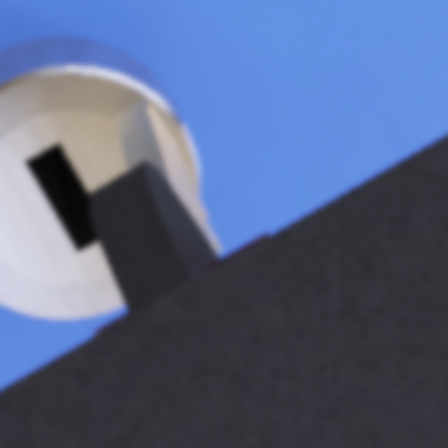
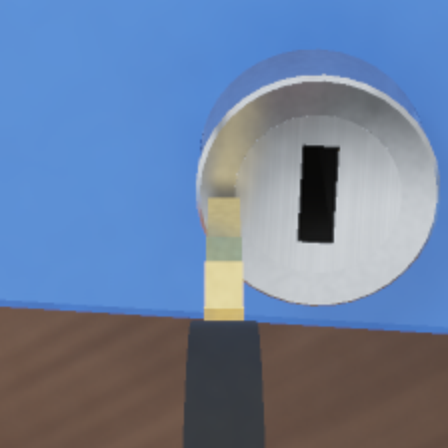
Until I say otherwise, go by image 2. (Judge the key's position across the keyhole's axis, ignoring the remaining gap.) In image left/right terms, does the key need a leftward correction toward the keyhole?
No
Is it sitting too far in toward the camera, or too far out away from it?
Too far out away from it
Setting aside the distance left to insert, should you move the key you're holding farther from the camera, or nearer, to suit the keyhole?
Nearer
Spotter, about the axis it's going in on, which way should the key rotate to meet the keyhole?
Clockwise
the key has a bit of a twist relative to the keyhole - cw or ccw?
ccw
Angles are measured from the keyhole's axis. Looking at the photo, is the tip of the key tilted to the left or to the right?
To the left.
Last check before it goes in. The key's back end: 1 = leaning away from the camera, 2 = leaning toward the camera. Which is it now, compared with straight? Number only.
1
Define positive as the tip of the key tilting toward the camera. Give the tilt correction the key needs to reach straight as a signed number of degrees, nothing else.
-2.9
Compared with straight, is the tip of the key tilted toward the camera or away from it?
The tip is tilted 2.9° toward the camera.
